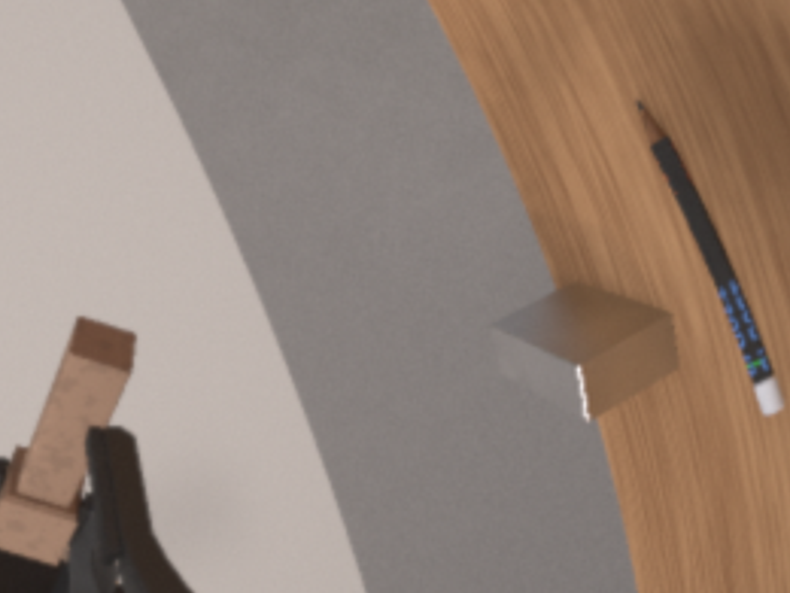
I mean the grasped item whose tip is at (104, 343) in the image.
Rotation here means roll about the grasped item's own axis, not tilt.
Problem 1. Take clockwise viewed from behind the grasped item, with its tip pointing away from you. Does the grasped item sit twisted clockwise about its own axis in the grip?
yes
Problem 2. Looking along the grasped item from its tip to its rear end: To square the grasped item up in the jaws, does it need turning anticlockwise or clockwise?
clockwise
